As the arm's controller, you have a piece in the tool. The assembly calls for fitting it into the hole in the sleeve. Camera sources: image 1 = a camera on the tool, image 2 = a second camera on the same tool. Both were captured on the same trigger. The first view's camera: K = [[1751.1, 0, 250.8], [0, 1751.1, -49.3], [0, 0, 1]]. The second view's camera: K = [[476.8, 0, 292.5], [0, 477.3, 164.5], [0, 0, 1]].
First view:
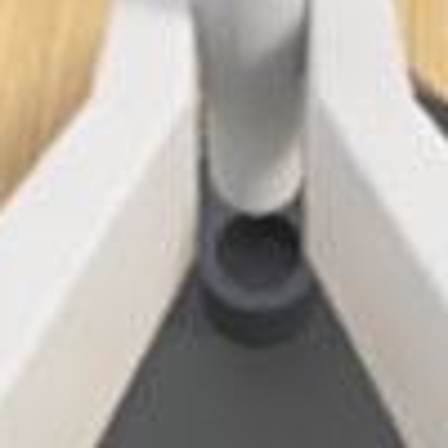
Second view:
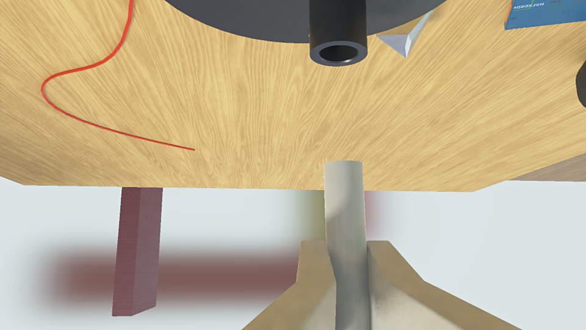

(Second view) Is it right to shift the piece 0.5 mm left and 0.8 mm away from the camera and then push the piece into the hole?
Yes. It's already straight, so go ahead.
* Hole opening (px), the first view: (259, 248)
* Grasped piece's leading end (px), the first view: (256, 168)
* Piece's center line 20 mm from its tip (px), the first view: (253, 94)
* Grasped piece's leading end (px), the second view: (343, 164)
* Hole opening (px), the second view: (338, 54)
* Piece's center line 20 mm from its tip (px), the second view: (346, 242)
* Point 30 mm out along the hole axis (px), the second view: (340, 161)
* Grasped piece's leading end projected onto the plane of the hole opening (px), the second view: (340, 53)
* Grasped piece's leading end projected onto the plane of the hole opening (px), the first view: (256, 254)
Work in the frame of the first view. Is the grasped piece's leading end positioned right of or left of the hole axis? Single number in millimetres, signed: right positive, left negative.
-0.4
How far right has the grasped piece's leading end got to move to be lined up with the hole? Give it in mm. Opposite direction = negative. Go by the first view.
0.4
